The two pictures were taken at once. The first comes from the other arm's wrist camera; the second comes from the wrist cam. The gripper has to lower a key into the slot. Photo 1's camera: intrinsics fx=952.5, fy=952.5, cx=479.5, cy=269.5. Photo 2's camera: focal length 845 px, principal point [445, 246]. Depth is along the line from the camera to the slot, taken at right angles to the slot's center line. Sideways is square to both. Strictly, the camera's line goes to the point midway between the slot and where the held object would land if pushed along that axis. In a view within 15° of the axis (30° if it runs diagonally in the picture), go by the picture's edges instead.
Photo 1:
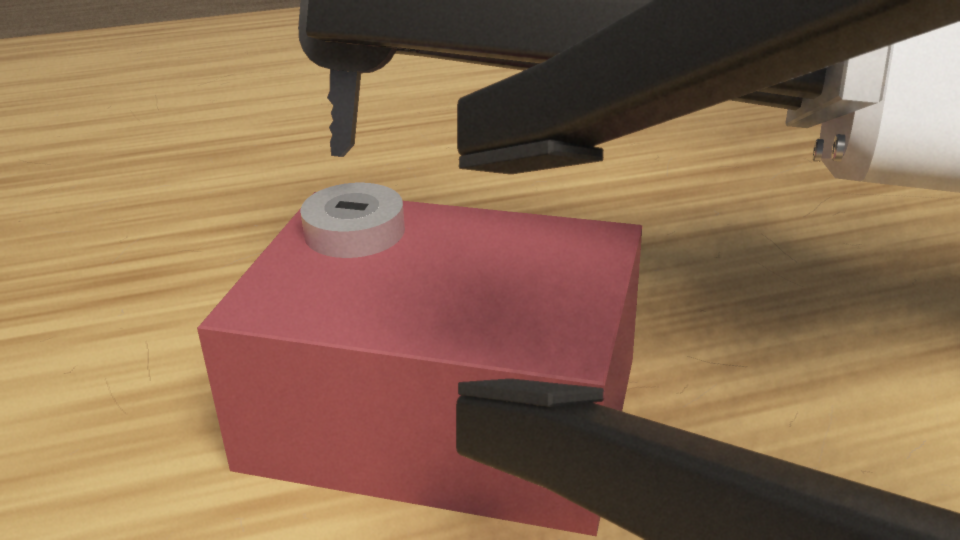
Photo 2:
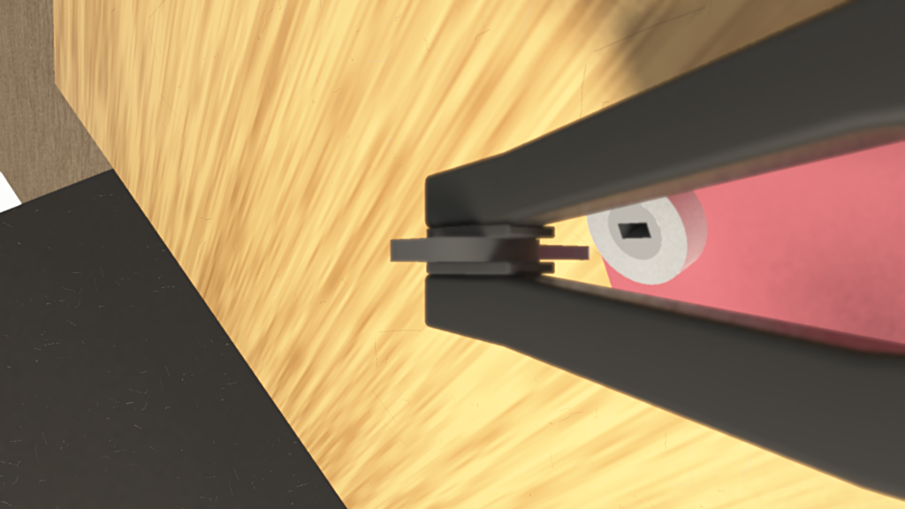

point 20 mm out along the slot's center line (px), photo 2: [569, 275]
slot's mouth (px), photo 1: [351, 205]
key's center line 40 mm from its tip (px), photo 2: [418, 250]

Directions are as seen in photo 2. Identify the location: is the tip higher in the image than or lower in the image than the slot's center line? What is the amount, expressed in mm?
higher, 1.6 mm

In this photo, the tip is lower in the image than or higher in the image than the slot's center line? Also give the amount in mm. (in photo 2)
higher, 1.6 mm
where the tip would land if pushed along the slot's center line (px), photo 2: [623, 227]
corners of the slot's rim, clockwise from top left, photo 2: [617, 223], [646, 221], [651, 238], [622, 238]
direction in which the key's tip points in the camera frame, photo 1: [-0.11, 0.98, 0.14]
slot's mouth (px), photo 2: [634, 230]

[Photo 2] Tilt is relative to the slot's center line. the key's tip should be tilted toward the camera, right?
yes

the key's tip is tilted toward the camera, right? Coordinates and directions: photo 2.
no
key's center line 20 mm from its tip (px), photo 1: [345, 66]
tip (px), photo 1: [337, 156]

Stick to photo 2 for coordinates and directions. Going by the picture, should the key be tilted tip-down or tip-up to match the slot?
tip-up

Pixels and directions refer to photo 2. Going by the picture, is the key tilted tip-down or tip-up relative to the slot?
tip-down

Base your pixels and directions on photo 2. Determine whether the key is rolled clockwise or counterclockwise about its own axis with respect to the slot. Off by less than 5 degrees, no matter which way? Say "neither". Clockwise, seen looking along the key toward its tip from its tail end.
neither
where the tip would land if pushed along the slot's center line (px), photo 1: [343, 203]
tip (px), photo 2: [585, 253]
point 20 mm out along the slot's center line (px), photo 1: [342, 125]

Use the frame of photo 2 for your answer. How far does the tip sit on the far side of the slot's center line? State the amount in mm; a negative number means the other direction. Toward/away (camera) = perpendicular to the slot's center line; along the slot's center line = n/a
+1.9

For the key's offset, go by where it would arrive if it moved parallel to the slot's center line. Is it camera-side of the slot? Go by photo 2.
No.

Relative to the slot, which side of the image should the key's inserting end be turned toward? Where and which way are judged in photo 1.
Right

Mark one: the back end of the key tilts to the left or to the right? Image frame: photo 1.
right

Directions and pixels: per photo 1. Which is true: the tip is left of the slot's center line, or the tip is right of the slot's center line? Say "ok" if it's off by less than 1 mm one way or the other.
left

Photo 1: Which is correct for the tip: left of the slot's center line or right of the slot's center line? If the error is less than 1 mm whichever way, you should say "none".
left
